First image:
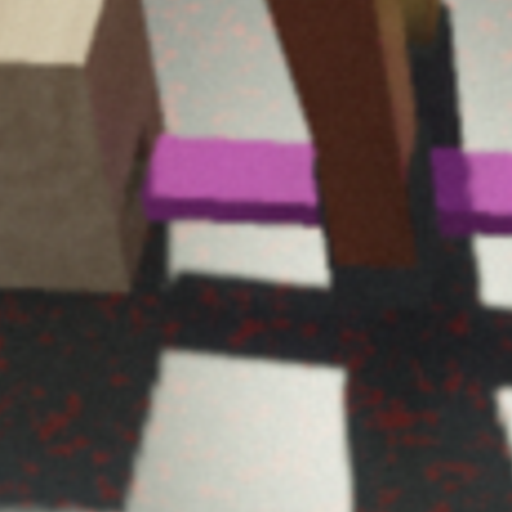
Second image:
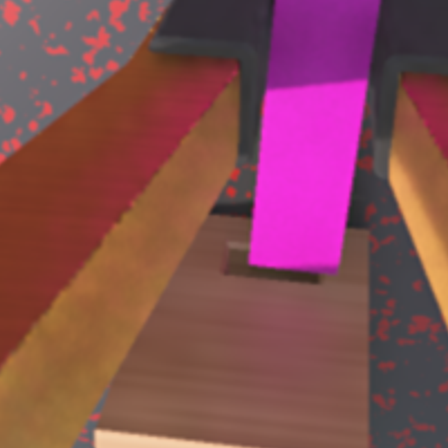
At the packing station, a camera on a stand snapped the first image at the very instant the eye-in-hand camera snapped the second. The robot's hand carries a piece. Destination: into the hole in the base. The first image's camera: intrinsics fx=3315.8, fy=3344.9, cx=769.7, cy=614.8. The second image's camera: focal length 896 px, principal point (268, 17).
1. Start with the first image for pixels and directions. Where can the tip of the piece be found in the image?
(153, 177)
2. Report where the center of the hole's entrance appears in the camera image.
(138, 174)
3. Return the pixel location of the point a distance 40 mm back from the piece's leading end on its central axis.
(452, 191)
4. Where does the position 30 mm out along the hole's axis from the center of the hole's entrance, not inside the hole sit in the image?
(362, 185)
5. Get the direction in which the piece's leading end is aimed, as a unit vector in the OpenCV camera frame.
[-0.99, -0.06, 0.11]
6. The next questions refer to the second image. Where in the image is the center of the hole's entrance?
(273, 262)
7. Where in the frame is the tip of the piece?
(294, 257)
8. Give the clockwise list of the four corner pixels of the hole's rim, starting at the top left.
(230, 244), (321, 253), (319, 281), (224, 271)
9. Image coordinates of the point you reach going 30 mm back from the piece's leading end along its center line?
(319, 54)
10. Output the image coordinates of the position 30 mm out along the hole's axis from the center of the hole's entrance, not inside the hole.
(285, 60)
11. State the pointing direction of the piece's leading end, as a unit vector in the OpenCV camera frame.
[-0.09, 0.89, 0.44]
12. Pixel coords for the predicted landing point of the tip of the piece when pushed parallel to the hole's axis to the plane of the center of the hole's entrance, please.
(292, 275)
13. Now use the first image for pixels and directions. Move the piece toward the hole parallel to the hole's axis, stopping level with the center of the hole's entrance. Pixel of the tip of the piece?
(131, 176)
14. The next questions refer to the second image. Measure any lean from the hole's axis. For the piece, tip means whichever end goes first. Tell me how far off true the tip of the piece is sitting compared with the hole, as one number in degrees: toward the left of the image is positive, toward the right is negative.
3°
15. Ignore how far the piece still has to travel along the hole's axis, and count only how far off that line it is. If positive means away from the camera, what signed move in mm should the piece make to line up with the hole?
+2 mm
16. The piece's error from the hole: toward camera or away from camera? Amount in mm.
Toward camera, 2 mm.
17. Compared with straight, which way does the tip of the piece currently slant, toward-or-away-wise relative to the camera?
Away from the camera
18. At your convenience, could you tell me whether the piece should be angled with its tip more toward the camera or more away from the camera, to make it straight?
Toward
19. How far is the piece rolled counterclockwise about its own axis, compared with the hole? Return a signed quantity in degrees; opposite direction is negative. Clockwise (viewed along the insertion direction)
1
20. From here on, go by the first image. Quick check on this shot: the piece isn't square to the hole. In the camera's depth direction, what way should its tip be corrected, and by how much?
Toward the camera, 4°
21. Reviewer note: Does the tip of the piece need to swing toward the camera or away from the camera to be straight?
The tip needs to swing 4° toward the camera.
